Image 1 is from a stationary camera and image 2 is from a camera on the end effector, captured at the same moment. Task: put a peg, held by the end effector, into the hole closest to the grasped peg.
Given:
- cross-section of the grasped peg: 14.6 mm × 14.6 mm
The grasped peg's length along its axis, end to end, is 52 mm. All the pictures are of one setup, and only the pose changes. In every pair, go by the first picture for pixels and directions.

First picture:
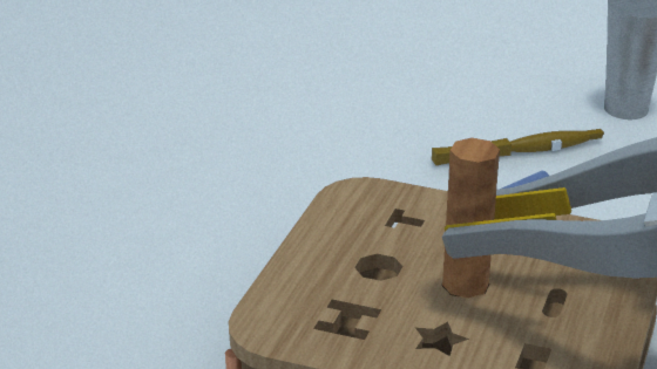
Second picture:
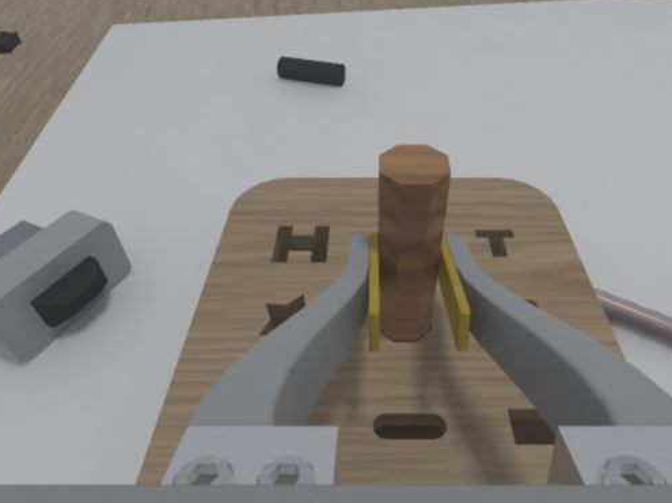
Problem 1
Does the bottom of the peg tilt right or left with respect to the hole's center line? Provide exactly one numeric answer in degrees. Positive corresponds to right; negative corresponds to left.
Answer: 0
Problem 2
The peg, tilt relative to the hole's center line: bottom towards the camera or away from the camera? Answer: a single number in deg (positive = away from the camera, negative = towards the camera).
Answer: 0

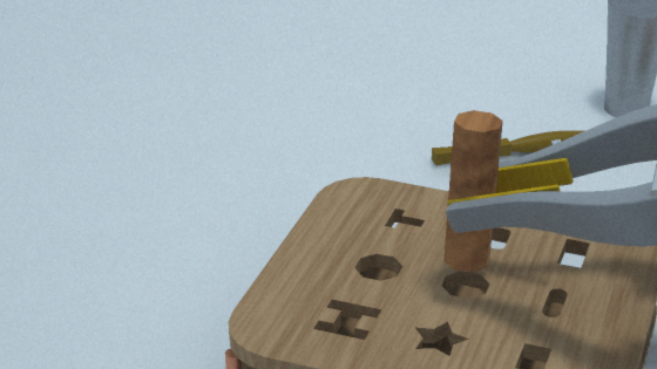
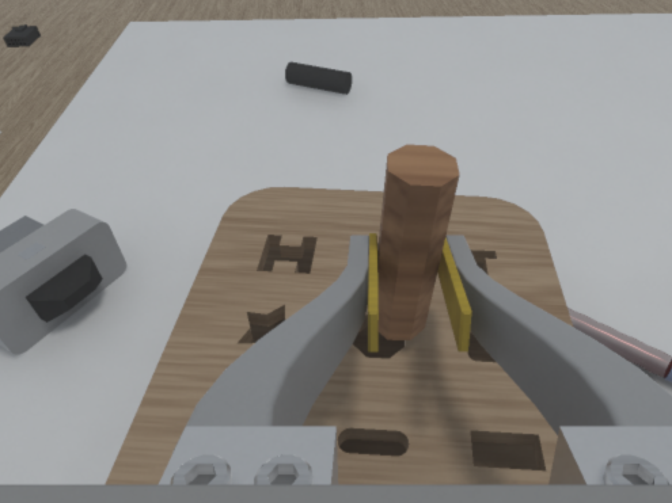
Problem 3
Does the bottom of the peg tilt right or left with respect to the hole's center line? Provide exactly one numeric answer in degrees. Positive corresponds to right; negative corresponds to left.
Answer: -1
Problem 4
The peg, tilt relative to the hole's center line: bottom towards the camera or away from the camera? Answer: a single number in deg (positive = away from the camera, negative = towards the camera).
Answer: -2

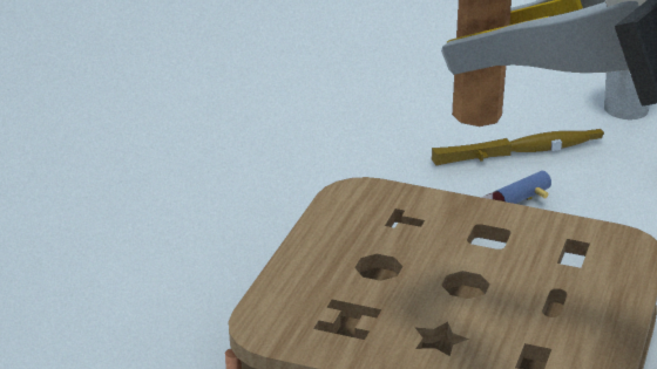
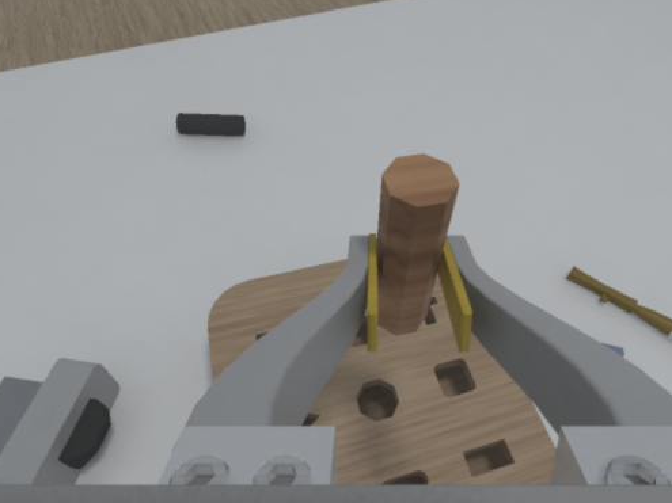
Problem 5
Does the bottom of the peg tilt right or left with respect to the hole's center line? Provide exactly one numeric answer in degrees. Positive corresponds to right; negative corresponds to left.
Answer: 0
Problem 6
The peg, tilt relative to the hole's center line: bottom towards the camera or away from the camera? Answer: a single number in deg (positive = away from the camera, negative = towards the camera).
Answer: 0
